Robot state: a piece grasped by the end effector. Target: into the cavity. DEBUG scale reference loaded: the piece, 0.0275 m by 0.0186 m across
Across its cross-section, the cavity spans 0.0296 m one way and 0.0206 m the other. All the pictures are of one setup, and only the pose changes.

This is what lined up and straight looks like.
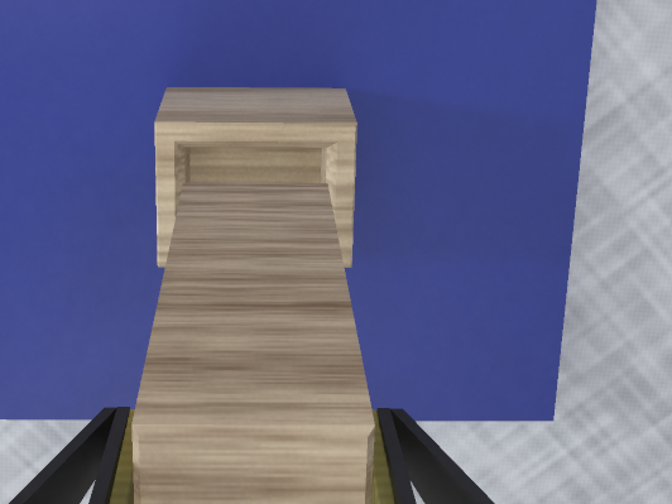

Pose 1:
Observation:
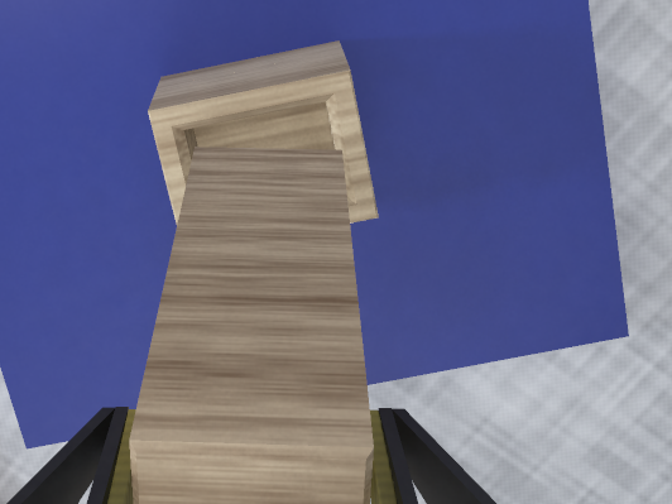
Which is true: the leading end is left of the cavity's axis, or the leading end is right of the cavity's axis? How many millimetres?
0 mm
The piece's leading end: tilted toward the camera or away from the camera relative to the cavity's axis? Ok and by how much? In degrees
toward, 7 deg
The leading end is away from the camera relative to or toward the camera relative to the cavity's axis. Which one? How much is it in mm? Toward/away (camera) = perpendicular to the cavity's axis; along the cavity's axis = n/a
0 mm
